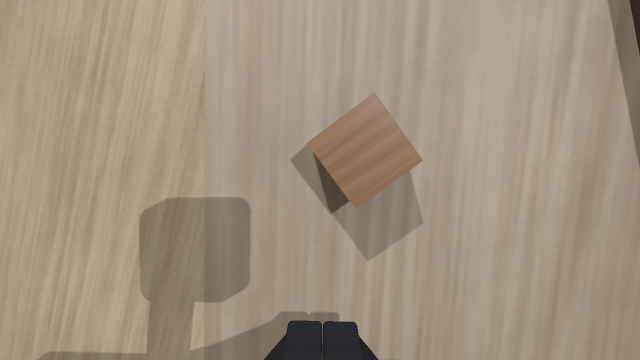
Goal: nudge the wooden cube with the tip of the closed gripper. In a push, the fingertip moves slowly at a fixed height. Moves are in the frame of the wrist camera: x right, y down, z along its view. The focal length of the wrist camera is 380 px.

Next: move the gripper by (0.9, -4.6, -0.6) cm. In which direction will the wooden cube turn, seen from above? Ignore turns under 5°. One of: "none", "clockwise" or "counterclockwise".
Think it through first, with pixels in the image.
The push goes from (322, 335) to (353, 193).
In the image, it goes mostly up.
The center of mass is at (361, 150).
The push's line passes through the center of mass.
Pushing up, through the center of mass, slides it with almost no turn.
Answer: none
